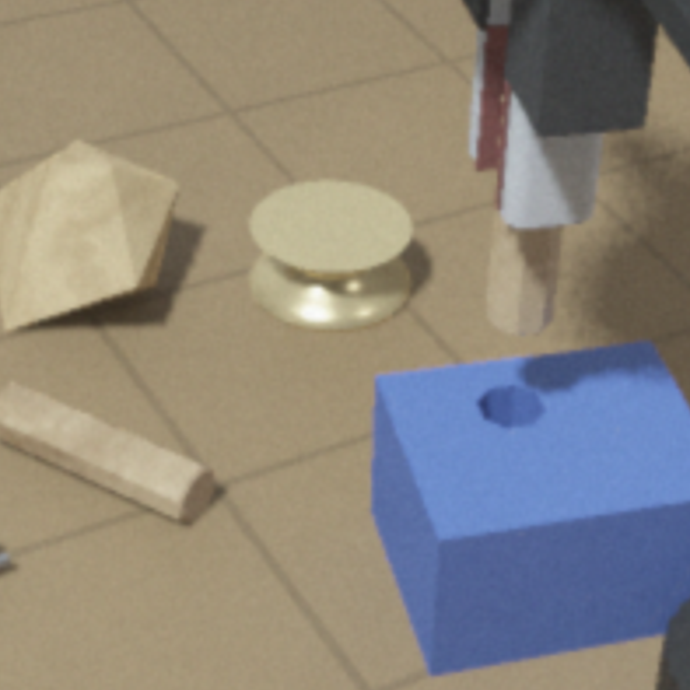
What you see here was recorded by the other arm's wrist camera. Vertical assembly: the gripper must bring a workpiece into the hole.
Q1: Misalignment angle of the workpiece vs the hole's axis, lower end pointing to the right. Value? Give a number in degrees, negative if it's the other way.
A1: 0
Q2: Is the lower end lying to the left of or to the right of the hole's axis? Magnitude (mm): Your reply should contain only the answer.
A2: 0 mm
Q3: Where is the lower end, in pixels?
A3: [519, 318]
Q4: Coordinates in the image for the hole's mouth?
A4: [511, 406]
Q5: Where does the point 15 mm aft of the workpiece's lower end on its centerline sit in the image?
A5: [526, 244]
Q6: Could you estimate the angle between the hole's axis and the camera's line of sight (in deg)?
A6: 51 deg
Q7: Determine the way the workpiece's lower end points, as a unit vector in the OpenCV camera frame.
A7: [-0.12, 0.77, 0.63]
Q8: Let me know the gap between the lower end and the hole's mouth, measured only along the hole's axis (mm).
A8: 19 mm
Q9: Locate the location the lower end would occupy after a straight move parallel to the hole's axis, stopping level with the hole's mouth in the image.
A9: [511, 406]
